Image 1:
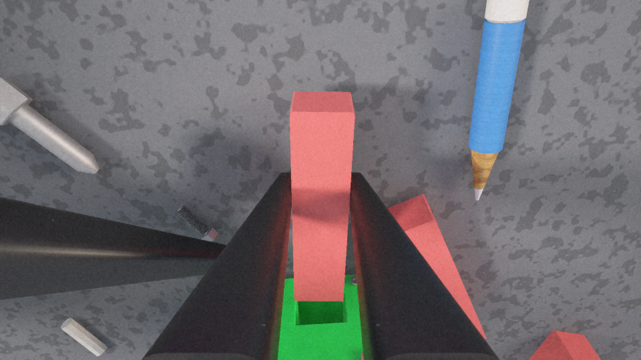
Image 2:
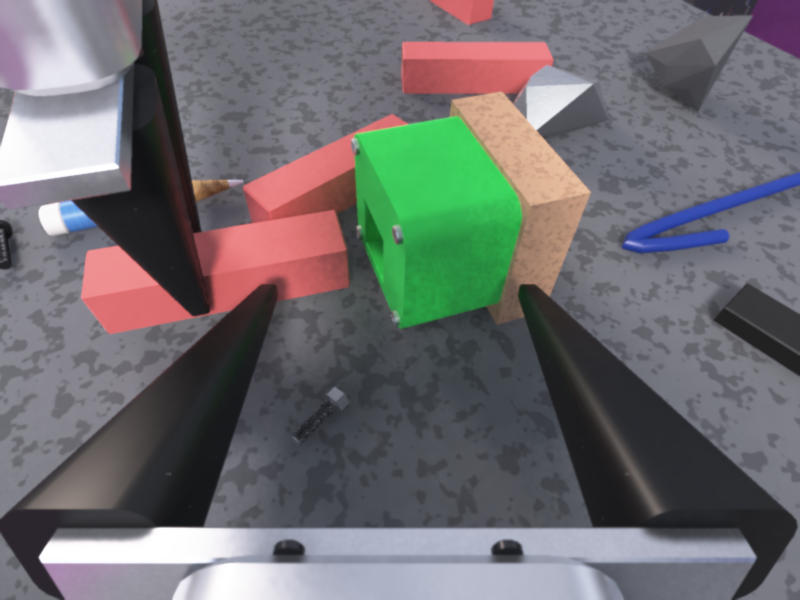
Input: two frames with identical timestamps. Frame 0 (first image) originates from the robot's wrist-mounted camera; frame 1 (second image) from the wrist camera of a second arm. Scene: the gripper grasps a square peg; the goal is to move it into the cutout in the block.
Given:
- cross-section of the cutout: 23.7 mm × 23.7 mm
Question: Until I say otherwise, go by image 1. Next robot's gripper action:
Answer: Swing the square peg's rear end 3 degrees left, pivoting on its tip. Roll it 2 degrees counterclockwise, as seen from its rear end. Then push it straight in.
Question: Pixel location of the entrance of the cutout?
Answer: (320, 302)
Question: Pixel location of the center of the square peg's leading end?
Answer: (318, 284)
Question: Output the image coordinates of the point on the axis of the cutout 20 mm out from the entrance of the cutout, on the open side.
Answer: (318, 272)
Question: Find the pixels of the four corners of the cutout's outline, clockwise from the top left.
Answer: (295, 286), (342, 283), (346, 321), (295, 324)
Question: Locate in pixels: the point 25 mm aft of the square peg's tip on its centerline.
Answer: (319, 243)
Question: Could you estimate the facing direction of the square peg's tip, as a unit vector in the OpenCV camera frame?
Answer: [-0.02, 0.85, 0.52]
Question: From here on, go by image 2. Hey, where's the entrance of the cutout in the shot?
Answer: (373, 241)
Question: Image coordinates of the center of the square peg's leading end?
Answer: (343, 248)
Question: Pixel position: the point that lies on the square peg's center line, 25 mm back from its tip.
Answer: (279, 260)
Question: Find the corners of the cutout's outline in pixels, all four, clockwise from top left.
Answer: (364, 199), (382, 240), (382, 282), (366, 242)
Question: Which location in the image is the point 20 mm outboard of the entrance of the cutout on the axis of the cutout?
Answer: (324, 252)
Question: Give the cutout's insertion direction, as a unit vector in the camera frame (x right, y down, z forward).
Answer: [0.95, -0.24, 0.22]
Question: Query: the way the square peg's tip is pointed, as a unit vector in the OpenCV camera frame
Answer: [0.96, -0.19, 0.18]
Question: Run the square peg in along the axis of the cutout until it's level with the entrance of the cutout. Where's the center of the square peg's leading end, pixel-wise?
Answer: (373, 241)
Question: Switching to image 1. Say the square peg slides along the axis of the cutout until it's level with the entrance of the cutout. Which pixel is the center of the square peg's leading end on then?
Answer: (320, 302)
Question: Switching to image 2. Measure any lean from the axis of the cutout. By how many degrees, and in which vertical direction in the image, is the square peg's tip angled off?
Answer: 2° down
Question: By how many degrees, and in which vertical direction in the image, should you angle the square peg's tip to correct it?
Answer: 2° up
